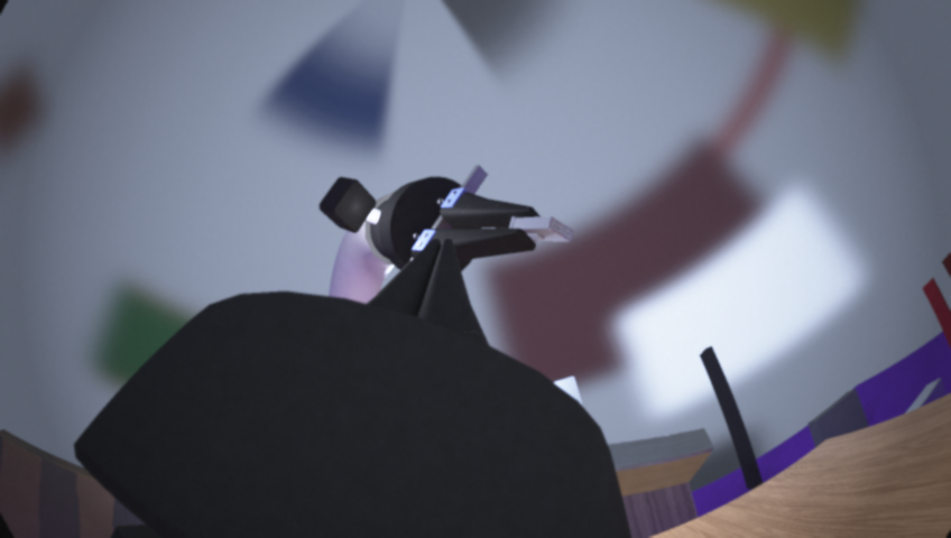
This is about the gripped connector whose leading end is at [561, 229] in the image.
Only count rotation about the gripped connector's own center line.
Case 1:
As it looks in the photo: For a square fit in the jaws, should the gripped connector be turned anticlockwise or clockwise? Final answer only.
clockwise
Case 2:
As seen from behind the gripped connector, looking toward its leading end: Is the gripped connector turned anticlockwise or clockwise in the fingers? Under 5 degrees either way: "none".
clockwise
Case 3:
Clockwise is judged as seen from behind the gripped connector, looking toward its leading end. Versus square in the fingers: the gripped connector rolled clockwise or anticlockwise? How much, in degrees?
clockwise, 17 degrees
